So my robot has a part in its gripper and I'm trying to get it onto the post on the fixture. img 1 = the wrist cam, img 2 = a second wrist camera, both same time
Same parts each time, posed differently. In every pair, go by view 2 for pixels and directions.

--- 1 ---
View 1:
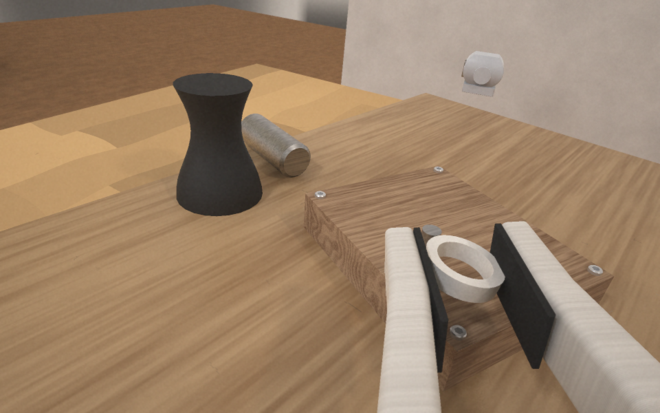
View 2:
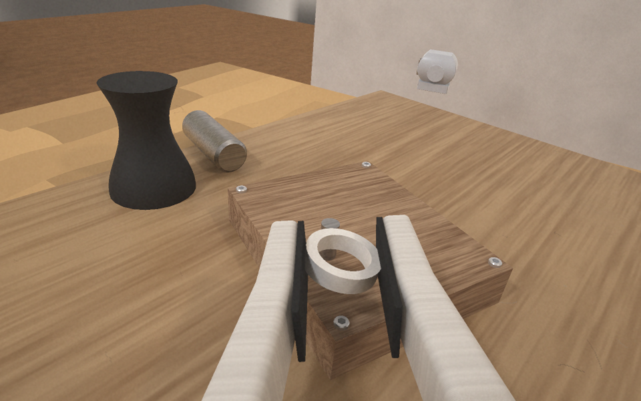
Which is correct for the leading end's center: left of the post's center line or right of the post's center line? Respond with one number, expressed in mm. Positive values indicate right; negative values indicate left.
5.3
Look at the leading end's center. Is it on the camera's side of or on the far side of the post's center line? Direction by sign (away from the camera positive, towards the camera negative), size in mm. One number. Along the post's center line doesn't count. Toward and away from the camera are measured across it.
-28.5
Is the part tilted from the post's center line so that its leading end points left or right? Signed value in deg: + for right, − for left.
-9
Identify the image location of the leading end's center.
x=339, y=266
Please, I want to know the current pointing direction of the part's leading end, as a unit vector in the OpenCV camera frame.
[-0.23, 0.83, 0.50]
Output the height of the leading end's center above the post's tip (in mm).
2.1

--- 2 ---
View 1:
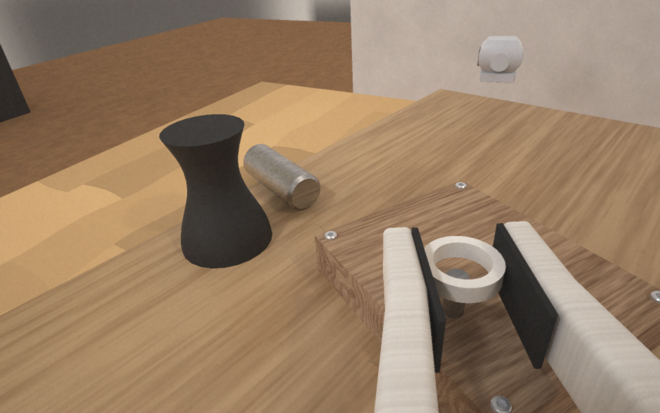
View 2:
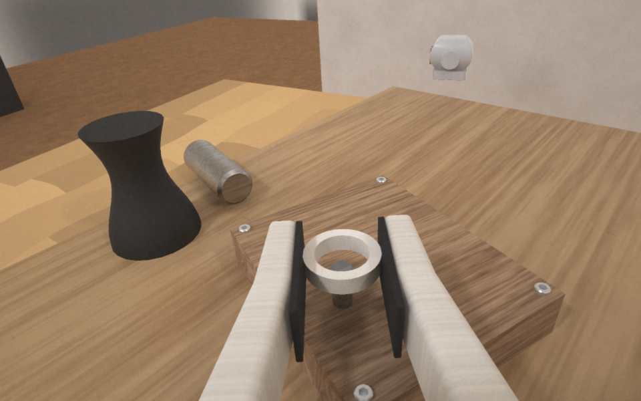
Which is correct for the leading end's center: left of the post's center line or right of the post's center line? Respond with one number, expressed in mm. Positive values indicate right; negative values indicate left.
0.5
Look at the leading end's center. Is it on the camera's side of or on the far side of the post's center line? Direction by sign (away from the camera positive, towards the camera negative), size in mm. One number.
-1.7
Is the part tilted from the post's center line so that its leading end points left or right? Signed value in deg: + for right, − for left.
0
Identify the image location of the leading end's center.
x=342, y=267
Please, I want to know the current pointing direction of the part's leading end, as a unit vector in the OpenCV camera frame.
[0.06, 0.84, 0.53]
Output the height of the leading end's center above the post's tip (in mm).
1.7

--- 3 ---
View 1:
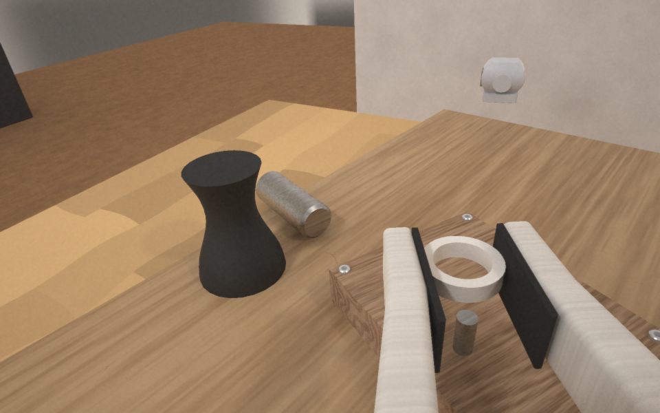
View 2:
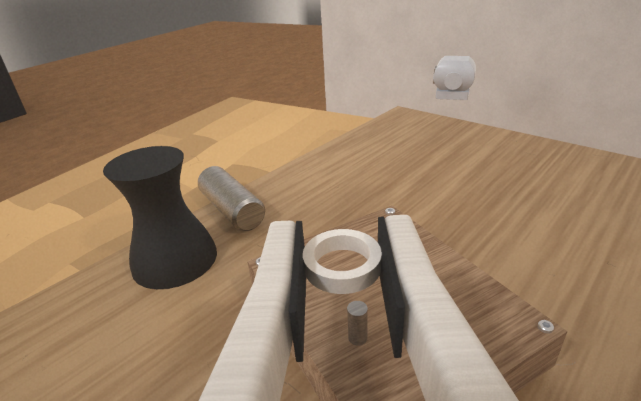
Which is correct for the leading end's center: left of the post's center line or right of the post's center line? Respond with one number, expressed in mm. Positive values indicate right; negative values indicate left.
-4.9
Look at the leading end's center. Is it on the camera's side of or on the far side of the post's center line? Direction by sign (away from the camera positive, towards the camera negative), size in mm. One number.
-1.4
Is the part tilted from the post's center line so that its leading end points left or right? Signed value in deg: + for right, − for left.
0
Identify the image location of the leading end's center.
x=342, y=267
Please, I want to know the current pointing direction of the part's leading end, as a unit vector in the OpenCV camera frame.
[0.06, 0.85, 0.53]
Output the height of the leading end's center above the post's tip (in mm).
21.4

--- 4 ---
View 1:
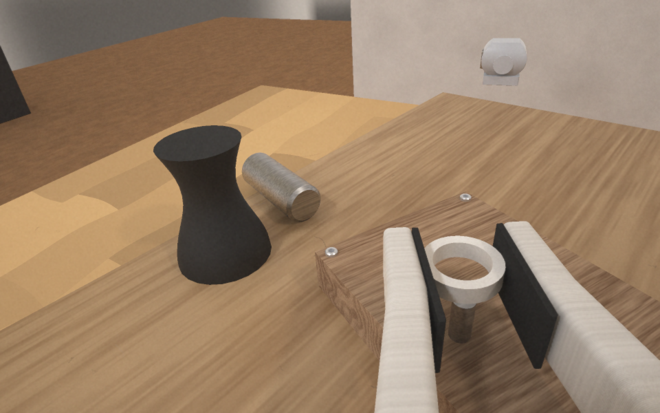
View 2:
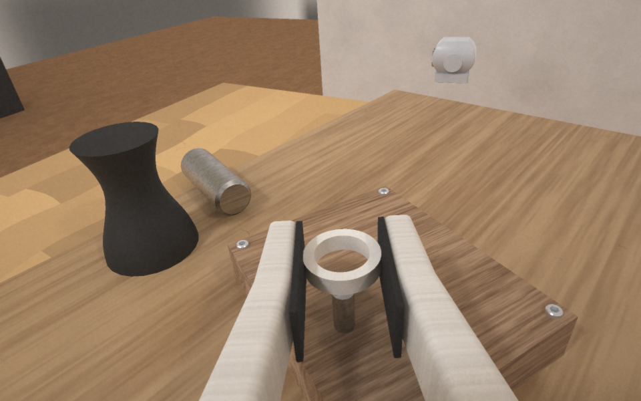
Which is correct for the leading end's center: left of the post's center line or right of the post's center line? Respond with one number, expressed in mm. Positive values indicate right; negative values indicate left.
0.4
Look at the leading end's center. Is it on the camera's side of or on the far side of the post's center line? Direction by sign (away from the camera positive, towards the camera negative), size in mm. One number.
7.8
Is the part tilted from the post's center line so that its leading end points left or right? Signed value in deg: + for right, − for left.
1
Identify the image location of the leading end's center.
x=342, y=267
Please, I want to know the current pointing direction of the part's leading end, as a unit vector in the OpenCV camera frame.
[0.09, 0.83, 0.54]
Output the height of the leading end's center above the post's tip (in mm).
3.5

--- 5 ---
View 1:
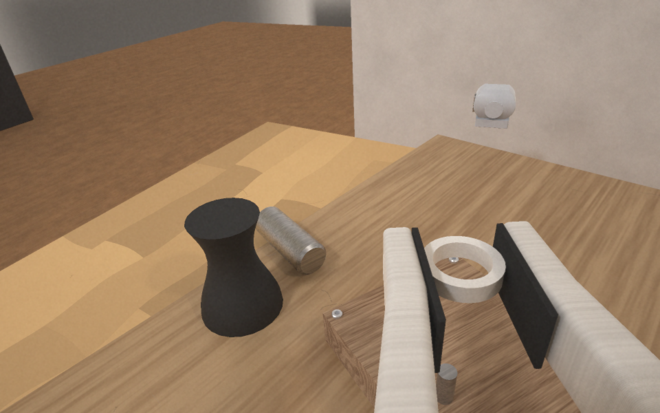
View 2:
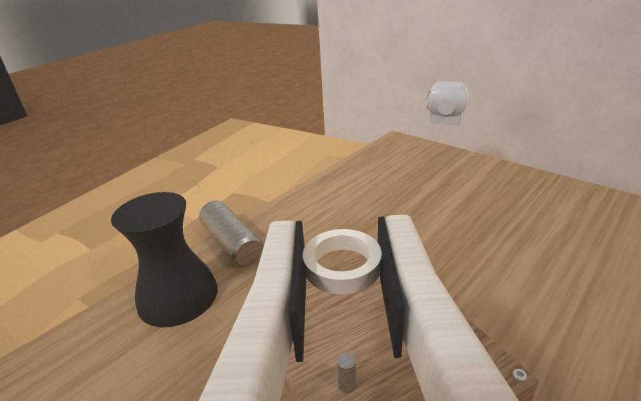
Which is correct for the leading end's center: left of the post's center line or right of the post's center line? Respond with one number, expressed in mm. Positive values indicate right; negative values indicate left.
0.0
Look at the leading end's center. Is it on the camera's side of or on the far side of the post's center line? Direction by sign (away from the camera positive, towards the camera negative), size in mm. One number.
0.0
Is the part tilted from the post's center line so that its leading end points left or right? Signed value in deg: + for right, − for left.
0
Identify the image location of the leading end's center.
x=342, y=267
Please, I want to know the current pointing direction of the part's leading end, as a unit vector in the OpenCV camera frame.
[0.06, 0.84, 0.53]
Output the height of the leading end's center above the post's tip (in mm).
50.2

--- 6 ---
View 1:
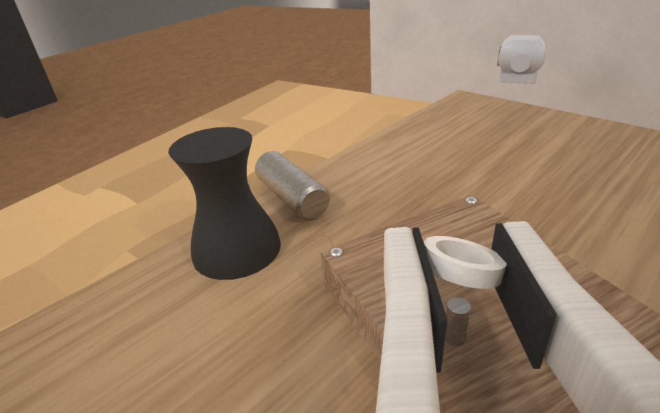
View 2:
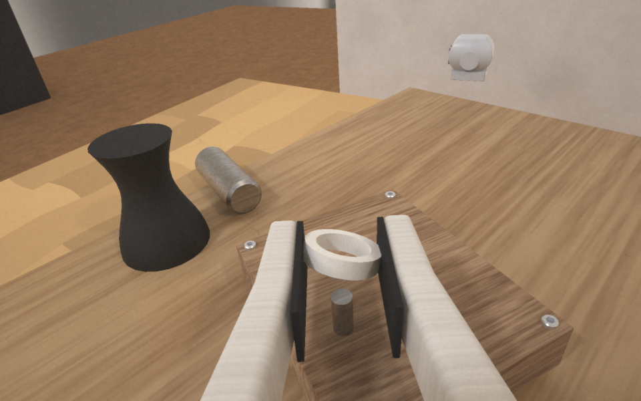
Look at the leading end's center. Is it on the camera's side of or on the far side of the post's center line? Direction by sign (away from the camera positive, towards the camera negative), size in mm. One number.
4.6
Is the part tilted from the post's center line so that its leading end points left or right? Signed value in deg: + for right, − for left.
-14
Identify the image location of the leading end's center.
x=340, y=261
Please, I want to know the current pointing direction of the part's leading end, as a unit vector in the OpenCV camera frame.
[-0.17, 0.94, 0.28]
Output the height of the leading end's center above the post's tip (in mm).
11.8
